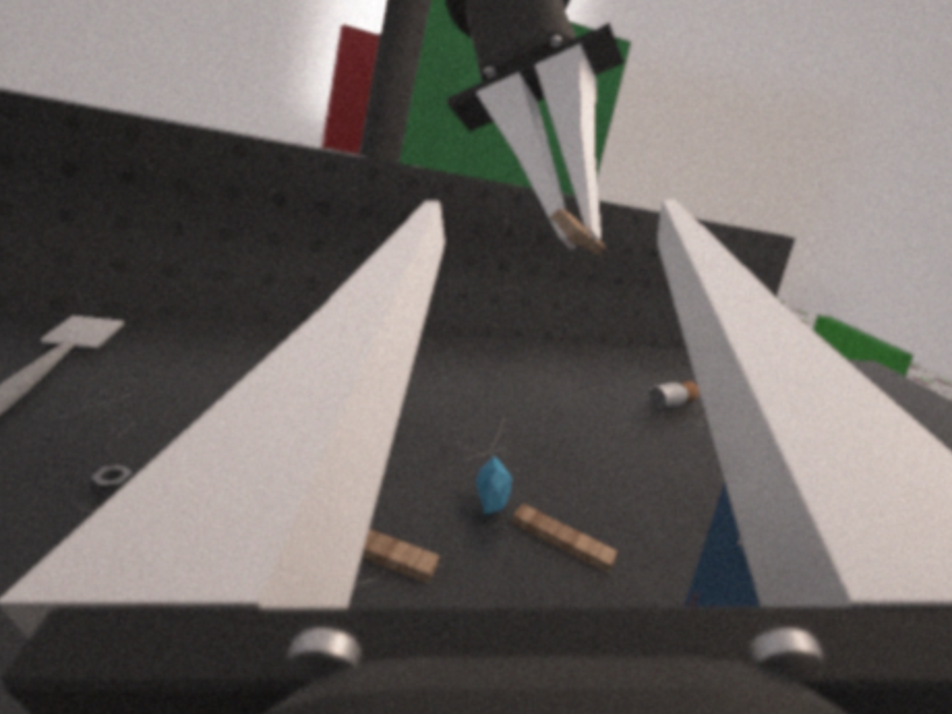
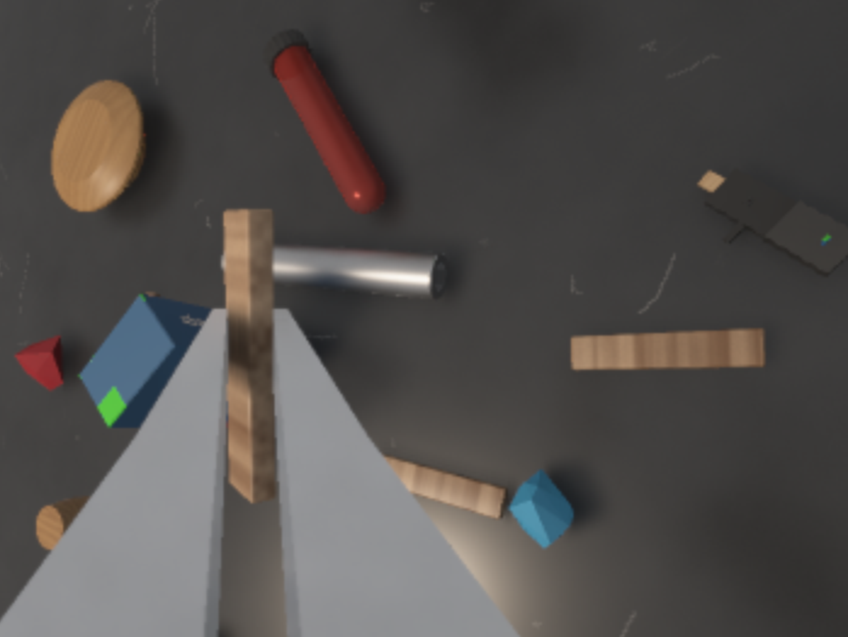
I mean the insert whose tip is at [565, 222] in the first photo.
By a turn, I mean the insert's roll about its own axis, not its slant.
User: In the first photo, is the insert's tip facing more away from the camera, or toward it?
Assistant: Toward

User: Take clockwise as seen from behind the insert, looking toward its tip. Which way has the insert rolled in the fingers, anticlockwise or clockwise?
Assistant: Clockwise

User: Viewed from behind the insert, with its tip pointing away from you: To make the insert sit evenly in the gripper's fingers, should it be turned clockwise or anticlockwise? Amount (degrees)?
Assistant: 23.1° anticlockwise
